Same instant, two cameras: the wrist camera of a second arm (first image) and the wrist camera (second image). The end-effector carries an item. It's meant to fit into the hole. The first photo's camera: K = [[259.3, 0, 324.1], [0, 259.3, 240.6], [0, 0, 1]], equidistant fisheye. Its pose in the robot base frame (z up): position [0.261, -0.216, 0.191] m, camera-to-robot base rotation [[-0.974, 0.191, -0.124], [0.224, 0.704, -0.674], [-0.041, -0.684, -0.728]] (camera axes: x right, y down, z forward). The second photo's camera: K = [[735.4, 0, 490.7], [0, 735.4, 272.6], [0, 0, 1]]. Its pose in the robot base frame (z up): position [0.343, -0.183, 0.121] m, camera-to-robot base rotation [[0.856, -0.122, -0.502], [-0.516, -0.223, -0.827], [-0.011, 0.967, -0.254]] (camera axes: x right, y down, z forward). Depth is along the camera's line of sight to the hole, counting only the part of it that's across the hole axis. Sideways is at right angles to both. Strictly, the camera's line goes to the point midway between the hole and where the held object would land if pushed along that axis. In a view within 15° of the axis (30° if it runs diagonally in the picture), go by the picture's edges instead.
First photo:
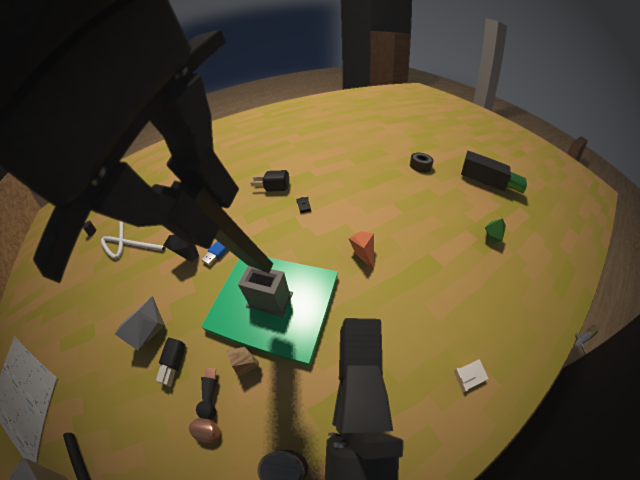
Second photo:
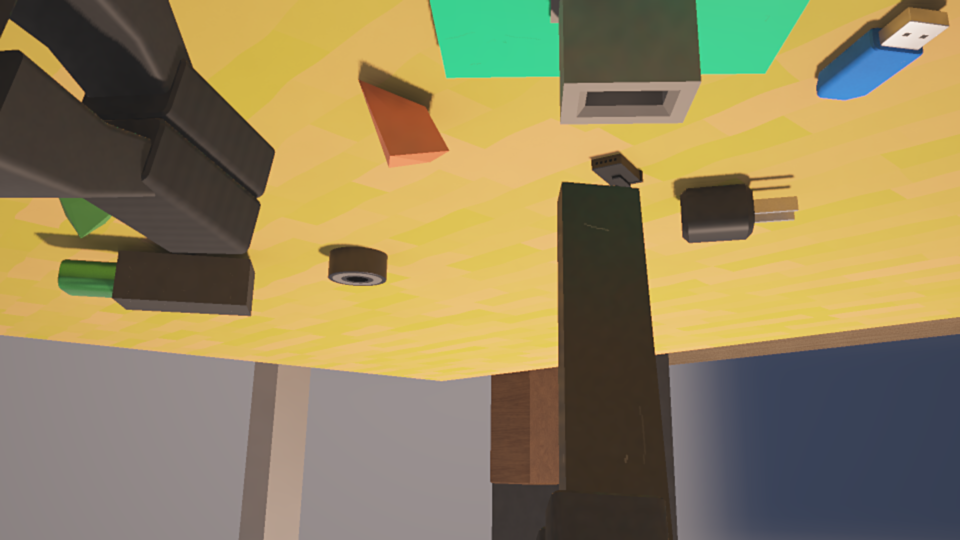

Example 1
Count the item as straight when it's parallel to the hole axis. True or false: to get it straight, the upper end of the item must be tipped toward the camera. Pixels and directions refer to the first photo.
False

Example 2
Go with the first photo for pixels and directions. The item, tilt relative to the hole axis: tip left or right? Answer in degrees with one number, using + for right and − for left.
13

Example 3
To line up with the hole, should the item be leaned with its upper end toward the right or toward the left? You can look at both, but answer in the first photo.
Its upper end should be leaned toward the right.

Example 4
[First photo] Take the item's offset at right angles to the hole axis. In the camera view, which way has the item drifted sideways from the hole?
To the right

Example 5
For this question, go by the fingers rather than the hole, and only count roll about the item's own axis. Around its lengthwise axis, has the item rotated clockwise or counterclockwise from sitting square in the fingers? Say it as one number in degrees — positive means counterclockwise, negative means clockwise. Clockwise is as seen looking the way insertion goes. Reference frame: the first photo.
-2

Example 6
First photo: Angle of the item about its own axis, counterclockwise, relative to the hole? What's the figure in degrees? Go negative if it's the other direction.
-6

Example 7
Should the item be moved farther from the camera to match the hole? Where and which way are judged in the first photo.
Yes

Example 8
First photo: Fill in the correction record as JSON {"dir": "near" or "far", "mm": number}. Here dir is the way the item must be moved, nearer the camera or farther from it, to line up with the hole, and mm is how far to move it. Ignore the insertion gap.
{"dir": "far", "mm": 8}
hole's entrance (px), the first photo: x=260, y=278
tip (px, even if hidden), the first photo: x=260, y=264
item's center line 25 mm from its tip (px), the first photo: x=245, y=251
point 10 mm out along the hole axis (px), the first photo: x=257, y=270
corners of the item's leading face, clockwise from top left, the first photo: x=252, y=256, x=273, y=264, x=269, y=272, x=248, y=265
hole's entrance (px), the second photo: x=626, y=104
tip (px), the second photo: x=597, y=194
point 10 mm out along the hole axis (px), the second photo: x=628, y=144
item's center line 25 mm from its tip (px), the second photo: x=602, y=288
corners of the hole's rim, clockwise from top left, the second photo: x=587, y=95, x=670, y=94, x=663, y=112, x=584, y=113
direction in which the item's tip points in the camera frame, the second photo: [0.05, -0.81, 0.58]
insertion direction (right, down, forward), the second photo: [0.01, -0.97, 0.25]
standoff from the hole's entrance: 23 mm
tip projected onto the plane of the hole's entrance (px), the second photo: x=594, y=96
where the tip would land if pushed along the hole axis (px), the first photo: x=268, y=284

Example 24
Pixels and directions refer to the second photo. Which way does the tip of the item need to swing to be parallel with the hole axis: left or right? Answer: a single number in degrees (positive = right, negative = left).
1

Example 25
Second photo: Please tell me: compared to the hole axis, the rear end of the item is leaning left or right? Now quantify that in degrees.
1 deg right
